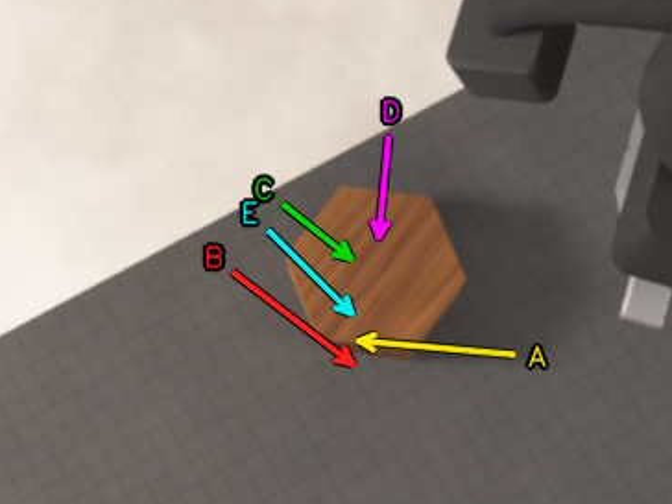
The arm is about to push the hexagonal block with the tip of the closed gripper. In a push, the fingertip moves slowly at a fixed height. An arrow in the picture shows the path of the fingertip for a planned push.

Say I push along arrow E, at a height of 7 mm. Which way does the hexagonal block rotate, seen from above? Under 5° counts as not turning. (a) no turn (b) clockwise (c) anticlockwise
c
